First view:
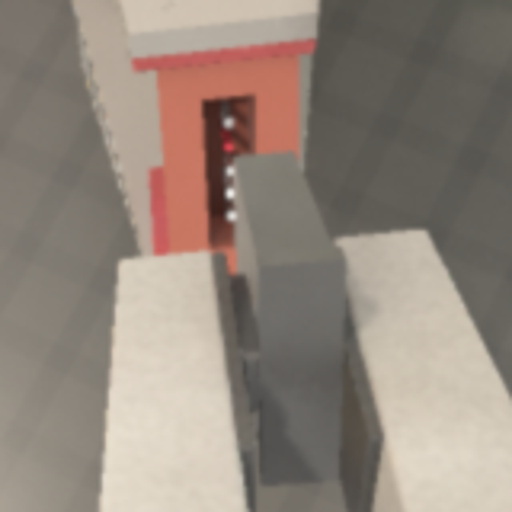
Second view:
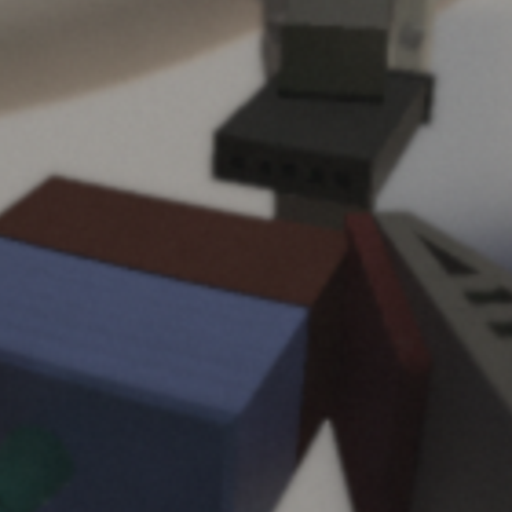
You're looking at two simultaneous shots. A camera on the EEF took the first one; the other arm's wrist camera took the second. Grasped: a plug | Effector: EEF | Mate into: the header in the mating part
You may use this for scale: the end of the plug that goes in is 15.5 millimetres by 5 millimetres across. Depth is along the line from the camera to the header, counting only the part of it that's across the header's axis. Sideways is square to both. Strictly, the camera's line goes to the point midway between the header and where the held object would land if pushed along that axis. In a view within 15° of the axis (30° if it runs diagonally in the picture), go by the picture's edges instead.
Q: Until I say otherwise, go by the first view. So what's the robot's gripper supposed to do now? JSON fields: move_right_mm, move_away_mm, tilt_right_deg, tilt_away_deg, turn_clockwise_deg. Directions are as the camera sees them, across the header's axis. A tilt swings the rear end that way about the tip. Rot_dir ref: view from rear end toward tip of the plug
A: {"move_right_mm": -1.6, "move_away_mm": 0.5, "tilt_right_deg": 0, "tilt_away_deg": 0, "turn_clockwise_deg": 0}
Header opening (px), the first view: [231, 175]
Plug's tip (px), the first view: [264, 241]
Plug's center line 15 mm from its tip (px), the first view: [284, 318]
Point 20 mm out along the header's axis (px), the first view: [247, 250]
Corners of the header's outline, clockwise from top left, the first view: [201, 99], [255, 94], [258, 245], [209, 249]
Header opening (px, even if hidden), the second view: [194, 284]
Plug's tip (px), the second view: [289, 171]
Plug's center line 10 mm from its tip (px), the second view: [321, 133]
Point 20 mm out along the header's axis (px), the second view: [279, 185]
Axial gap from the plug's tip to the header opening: 20.3 mm
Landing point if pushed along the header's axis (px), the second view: [204, 271]
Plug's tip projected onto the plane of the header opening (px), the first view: [244, 166]
